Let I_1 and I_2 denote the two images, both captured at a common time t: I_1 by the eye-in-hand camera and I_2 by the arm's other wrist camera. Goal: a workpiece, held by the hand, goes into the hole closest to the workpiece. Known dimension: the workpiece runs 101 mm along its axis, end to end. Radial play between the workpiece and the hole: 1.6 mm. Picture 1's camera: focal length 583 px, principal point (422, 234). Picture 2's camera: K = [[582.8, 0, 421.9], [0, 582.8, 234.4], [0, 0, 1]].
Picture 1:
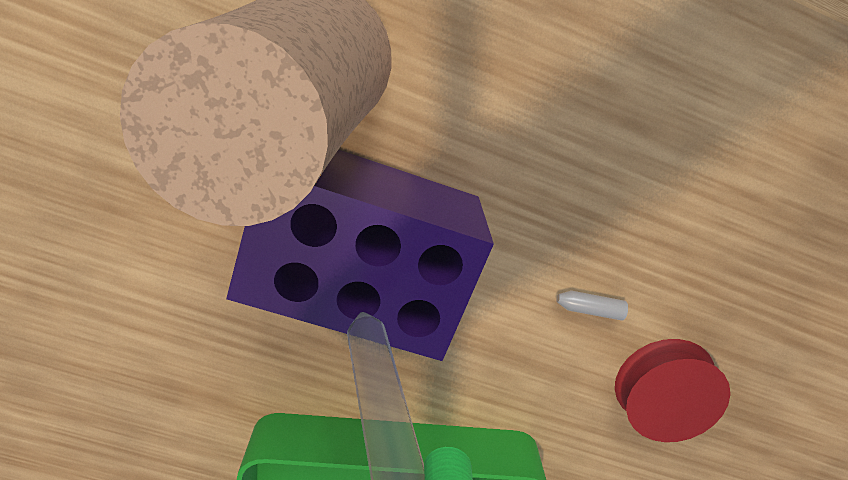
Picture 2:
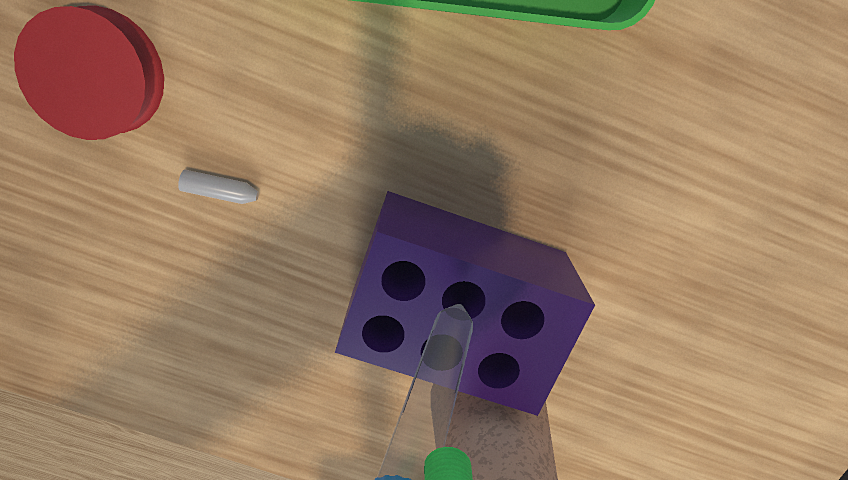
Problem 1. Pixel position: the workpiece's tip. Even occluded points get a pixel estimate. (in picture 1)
(362, 316)

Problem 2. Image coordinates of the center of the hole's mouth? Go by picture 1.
(358, 300)

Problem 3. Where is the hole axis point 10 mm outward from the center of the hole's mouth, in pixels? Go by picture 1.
(356, 314)

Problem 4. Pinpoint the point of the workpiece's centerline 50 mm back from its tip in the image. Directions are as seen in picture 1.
(381, 398)

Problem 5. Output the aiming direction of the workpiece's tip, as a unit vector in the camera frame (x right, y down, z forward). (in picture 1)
[-0.20, -0.37, 0.91]

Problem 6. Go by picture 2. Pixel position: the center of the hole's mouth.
(463, 301)

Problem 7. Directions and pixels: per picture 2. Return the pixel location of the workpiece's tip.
(459, 308)

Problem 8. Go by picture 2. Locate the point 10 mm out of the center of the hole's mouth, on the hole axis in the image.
(464, 313)

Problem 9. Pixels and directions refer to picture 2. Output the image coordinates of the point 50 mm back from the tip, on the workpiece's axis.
(434, 388)

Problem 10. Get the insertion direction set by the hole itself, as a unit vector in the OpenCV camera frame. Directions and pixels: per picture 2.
[0.02, -0.35, 0.94]

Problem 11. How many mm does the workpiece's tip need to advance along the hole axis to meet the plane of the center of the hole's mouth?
8.9 mm

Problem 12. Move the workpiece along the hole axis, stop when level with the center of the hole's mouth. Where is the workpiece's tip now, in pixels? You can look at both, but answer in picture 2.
(458, 297)

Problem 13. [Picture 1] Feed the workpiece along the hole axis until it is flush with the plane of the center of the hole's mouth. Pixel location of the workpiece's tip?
(364, 304)

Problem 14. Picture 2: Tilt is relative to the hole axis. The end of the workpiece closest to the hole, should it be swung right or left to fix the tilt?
It should be swung left.

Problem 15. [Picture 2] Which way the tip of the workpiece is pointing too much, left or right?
It points too much to the right.

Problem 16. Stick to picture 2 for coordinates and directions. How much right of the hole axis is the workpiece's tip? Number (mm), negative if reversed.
-2.0

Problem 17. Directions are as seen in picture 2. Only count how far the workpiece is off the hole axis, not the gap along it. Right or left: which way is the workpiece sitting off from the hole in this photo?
left

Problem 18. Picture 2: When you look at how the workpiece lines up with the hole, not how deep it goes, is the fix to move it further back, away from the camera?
Yes

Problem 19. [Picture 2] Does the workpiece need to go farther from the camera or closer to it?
Farther from the camera, by 1.8 mm.
